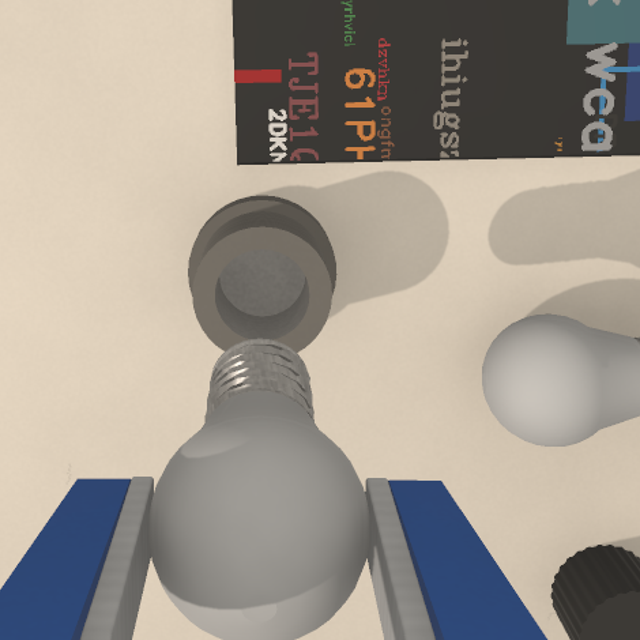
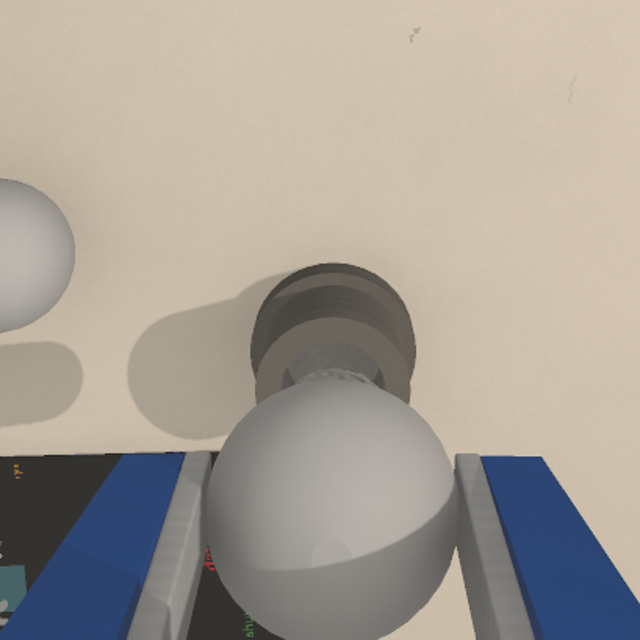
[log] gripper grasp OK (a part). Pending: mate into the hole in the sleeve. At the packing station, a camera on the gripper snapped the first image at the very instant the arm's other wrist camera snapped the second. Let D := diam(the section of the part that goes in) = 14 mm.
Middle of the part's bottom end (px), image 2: [334, 422]
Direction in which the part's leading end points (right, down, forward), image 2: [-0.01, -0.02, 1.00]
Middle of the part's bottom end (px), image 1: [260, 380]
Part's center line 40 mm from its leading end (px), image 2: [331, 557]
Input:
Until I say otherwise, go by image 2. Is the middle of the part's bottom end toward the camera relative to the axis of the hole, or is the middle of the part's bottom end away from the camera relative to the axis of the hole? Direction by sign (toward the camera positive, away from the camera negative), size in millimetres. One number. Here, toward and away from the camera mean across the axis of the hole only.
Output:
5.9
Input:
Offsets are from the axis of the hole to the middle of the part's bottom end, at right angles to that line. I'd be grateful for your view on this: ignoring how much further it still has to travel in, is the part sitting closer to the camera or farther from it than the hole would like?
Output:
closer
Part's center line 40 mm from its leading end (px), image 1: [259, 605]
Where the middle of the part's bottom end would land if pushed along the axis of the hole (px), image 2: [334, 353]
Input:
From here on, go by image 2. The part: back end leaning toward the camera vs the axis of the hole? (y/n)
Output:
Yes
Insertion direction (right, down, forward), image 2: [-0.01, -0.20, 0.98]
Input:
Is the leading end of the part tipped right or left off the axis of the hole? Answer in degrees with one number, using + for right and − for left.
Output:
0
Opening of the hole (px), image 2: [332, 391]
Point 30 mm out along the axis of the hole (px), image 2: [331, 499]
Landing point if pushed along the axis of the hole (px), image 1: [260, 330]
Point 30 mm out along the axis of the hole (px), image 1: [261, 357]
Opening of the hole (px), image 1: [262, 295]
